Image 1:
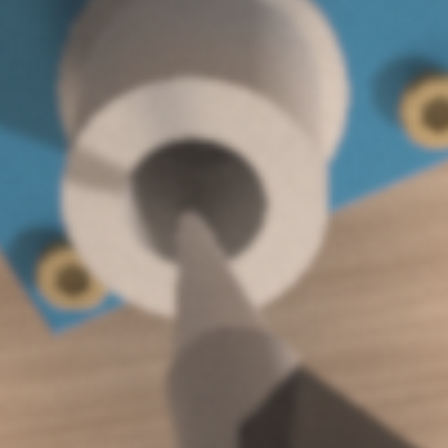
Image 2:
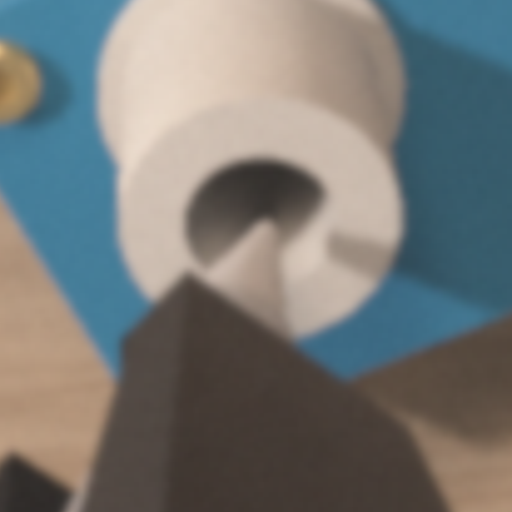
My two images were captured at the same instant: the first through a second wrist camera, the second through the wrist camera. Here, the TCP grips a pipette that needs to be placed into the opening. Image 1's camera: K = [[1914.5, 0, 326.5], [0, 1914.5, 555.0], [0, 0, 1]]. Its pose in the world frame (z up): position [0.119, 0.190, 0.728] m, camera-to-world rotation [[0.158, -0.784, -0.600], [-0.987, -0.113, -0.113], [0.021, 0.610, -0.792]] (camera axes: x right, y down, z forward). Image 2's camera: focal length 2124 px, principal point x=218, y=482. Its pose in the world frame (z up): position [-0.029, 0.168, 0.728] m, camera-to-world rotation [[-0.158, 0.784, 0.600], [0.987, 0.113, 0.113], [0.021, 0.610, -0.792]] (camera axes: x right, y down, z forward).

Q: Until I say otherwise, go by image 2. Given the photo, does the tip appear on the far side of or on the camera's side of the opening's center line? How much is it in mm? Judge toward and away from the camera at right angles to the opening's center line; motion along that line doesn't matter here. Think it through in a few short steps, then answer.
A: Image 2: tip at x=267, y=232, opening at x=260, y=224
Image 1: tip at x=189, y=220, opening at x=195, y=204
Let g be the gap along the axis, d the offset away from image 2's camera, and s the offset to the right in image 2
s ≈ 0.5 mm
In image 2 it looks 0.6 mm out along the axis: 0.51 g + 0.86 d = 0.6
In image 1 it looks 1.3 mm out along the axis: 0.46 g - 0.87 d + 0.16 s = 1.3
Solving: g = 1.9 mm, d = -0.4 mm
Answer: 0.4 mm to the camera's side

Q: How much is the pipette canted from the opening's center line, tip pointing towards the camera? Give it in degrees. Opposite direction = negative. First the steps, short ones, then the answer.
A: Tip at x=267, y=232
10 mm back along its center line: x=246, y=289
If it were straight, that would be at x=272, y=307
The difference has a component of 17.9 px towards the camera
At about 12.27 px/mm, that's 17.9 / 12.27 = 1.5 mm
Its tail end leans asin(1.5 / 10) = 9° that way, so its tip points away from the camera
Answer: -9

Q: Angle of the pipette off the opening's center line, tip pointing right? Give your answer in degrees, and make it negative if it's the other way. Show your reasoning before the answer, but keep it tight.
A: Tip at x=267, y=232
10 mm back along its center line: x=246, y=289
If it were straight, that would be at x=272, y=307
The difference has a component of 25.2 px left
At about 14.54 px/mm, that's 25.2 / 14.54 = 1.7 mm
Its tail end leans asin(1.7 / 10) = 10° that way, so its tip points right
Answer: 10
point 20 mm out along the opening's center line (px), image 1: x=185, y=337
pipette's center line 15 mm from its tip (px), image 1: x=221, y=341
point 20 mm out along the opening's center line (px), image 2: x=270, y=380
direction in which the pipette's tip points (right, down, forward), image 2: [0.16, -0.49, 0.86]
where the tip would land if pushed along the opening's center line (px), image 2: x=266, y=219
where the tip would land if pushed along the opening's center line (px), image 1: x=190, y=209
